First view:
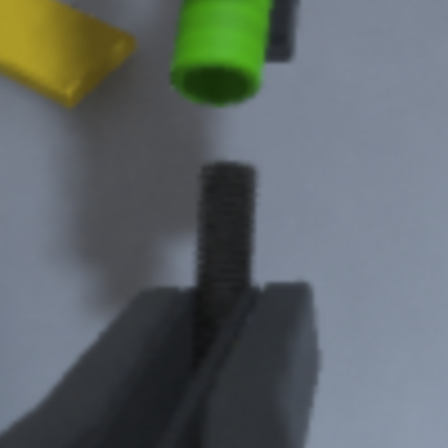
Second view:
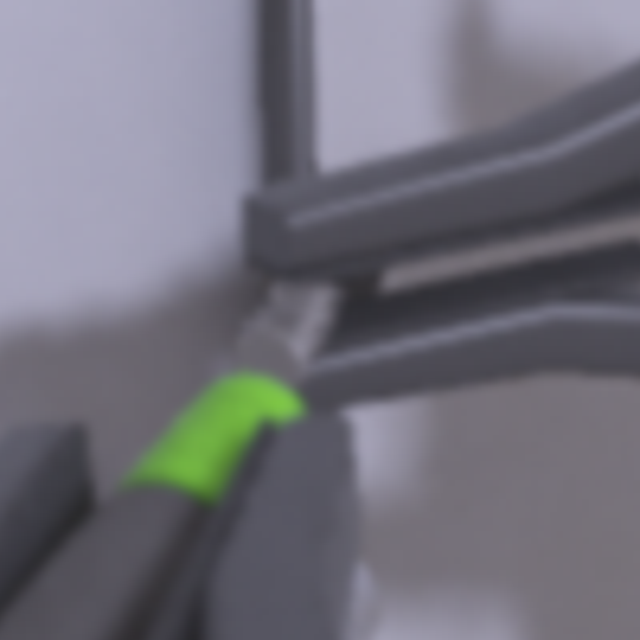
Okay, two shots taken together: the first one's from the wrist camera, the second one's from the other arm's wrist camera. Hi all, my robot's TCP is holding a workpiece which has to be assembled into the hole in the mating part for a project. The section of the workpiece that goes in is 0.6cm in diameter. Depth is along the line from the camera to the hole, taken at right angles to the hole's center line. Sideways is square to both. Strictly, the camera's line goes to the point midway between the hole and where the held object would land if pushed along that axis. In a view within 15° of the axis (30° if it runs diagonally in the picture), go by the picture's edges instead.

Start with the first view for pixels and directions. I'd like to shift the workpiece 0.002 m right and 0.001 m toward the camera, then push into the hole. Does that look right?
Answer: No. That move goes the wrong way. Swing the workpiece's rear end 2° left and 6° toward the camera, pivoting on its tip. Move the workpiece 0.002 m left and 0.001 m toward the camera. Then slide it straight in.

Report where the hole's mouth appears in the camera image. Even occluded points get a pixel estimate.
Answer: (215, 85)

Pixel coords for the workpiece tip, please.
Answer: (229, 169)

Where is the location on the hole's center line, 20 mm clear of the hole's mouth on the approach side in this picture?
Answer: (195, 266)

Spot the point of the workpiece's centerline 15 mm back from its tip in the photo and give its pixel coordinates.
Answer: (222, 315)

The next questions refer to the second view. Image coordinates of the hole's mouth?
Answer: (250, 435)

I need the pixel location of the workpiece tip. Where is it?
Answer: (266, 367)

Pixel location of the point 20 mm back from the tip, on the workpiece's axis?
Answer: (308, 289)

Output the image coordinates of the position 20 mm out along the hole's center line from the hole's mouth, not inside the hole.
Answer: (321, 348)

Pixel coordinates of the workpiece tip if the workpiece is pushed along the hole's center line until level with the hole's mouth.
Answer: (231, 407)

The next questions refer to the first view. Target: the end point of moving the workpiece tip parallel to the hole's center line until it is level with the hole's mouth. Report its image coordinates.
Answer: (237, 90)
